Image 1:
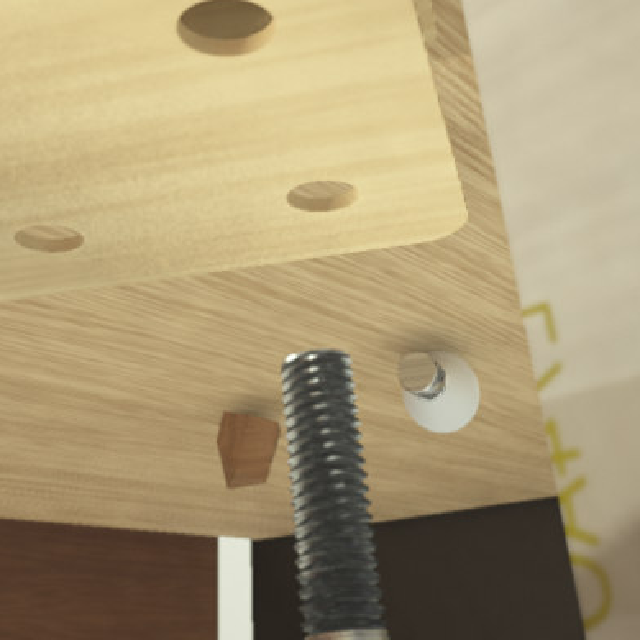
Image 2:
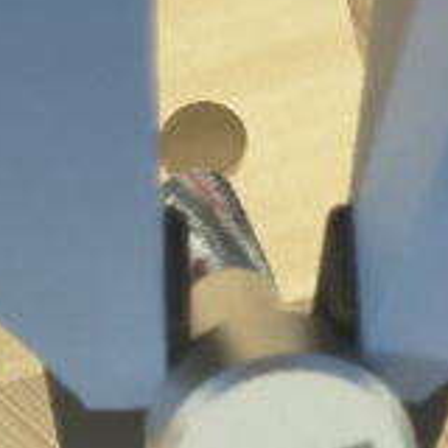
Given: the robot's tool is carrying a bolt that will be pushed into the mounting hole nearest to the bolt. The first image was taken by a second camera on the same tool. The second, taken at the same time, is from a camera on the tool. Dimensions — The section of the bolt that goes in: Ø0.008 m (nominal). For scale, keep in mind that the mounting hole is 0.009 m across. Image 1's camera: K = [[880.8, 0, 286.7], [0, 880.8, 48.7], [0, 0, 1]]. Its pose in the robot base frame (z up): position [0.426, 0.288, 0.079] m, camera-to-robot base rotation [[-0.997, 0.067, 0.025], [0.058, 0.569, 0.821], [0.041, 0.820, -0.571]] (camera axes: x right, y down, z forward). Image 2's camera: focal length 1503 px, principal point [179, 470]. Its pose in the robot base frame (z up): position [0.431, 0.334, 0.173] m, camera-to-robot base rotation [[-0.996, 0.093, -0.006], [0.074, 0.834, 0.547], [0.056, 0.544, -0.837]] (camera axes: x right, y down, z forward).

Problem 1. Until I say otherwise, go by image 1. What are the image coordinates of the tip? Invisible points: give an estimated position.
[315, 359]
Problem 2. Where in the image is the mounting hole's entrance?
[322, 196]
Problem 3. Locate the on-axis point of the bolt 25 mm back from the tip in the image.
[344, 631]
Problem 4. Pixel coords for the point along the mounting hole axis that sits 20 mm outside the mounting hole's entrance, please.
[334, 361]
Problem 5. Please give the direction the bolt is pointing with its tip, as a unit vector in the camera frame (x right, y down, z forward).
[-0.08, -0.76, 0.65]
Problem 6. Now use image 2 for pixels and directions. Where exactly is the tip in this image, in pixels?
[194, 210]
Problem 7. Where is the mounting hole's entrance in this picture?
[203, 145]
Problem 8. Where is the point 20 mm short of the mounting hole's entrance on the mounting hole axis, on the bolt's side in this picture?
[219, 228]
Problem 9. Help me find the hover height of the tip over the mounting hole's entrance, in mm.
20 mm
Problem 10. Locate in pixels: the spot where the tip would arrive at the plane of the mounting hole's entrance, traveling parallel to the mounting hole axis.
[181, 128]
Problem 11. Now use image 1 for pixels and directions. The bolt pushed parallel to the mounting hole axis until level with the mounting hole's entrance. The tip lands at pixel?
[305, 190]
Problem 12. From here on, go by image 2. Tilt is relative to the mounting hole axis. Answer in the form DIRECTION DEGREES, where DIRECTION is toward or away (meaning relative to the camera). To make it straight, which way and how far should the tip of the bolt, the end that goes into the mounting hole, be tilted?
toward 5
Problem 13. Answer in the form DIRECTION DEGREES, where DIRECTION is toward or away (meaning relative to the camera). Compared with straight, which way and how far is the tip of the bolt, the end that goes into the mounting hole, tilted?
away 5
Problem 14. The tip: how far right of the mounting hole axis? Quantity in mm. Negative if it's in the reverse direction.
-2
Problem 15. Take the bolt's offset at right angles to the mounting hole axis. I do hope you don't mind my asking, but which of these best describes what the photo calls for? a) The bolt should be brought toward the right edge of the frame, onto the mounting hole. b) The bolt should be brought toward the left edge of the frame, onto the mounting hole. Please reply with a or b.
a
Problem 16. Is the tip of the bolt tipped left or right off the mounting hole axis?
left
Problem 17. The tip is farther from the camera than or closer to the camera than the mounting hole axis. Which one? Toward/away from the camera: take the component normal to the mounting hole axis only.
closer
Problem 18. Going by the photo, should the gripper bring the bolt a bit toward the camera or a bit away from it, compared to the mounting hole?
A bit away from the camera, 2 mm.
